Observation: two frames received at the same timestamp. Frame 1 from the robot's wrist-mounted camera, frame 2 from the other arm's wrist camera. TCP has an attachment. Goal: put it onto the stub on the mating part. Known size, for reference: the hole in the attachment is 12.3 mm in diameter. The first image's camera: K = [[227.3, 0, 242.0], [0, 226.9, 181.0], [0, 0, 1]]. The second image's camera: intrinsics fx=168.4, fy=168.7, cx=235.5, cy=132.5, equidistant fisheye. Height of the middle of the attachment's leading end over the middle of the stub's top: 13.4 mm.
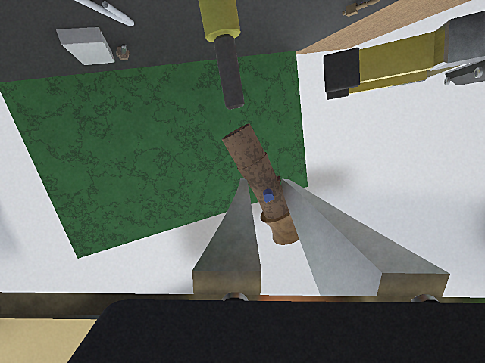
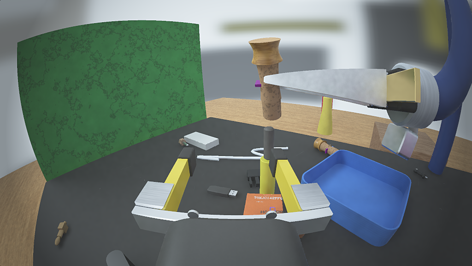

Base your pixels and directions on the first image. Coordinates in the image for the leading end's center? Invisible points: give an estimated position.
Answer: [235, 131]
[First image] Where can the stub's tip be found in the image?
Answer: [235, 108]
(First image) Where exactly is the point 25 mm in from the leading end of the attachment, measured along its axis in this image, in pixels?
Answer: [254, 165]
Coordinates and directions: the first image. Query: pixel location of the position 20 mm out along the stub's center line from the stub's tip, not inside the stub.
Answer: [241, 140]
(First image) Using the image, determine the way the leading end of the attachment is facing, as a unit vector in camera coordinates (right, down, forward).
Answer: [-0.48, -0.83, -0.29]
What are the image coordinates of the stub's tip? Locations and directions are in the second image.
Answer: [269, 127]
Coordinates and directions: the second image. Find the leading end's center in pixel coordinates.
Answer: [272, 115]
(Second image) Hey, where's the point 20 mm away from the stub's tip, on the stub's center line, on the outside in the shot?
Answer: [269, 109]
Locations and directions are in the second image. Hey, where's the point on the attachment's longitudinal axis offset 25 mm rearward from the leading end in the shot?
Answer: [270, 95]
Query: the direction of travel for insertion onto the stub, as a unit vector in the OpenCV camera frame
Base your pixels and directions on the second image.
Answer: [0.06, 0.93, 0.35]
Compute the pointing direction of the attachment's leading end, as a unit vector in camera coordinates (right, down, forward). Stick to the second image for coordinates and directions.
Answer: [0.18, 0.77, 0.62]
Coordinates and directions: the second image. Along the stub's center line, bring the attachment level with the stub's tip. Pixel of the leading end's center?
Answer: [272, 126]
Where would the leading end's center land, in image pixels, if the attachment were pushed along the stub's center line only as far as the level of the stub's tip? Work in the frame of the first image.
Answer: [231, 109]
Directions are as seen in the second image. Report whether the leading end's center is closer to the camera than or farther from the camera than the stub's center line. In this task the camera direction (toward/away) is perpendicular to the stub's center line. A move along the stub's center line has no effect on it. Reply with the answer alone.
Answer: Farther
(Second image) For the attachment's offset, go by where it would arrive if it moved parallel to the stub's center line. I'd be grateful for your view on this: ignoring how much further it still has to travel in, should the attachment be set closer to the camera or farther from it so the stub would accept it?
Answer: closer
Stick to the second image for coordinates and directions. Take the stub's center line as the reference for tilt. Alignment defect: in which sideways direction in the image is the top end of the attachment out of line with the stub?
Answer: Left
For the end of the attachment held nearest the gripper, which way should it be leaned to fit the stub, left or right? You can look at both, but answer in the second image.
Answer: right
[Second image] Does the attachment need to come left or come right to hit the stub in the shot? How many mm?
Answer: Left, 4 mm
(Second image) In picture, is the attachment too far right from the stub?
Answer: Yes
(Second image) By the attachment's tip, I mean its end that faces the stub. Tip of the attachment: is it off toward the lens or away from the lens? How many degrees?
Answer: Away from the lens, 19°
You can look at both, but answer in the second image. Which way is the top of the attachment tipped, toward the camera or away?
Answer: toward
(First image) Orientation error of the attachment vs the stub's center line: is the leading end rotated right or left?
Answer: Left
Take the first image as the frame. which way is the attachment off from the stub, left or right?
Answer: left
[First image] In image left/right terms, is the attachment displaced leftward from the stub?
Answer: Yes
